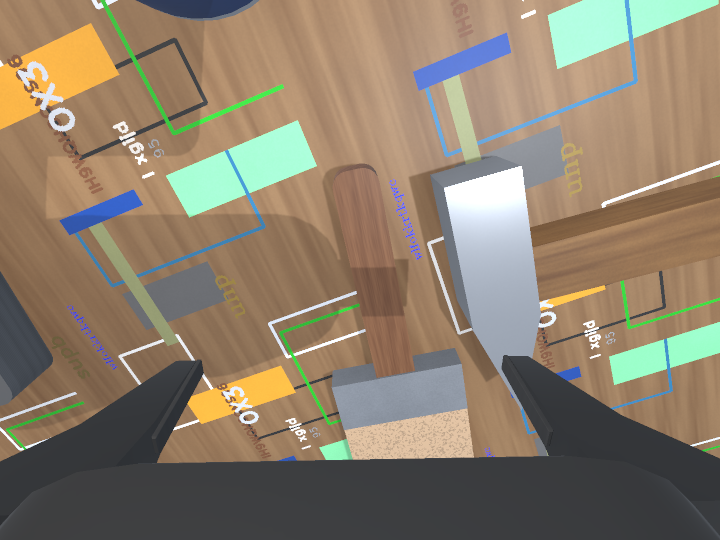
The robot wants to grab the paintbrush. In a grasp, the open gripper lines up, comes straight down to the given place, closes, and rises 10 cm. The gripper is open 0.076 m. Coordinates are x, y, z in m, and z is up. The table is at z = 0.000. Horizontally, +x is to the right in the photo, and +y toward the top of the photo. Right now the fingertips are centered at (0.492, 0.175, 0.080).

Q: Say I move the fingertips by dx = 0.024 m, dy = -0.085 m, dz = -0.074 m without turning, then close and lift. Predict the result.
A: It's held firmly, and lifts cleanly.

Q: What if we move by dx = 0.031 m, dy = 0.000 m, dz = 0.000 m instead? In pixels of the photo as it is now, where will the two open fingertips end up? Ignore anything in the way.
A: (327, 364) and (622, 360)

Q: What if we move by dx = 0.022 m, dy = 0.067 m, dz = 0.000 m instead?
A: (267, 74) and (658, 74)

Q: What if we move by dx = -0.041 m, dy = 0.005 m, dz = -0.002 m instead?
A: (40, 347) and (342, 343)
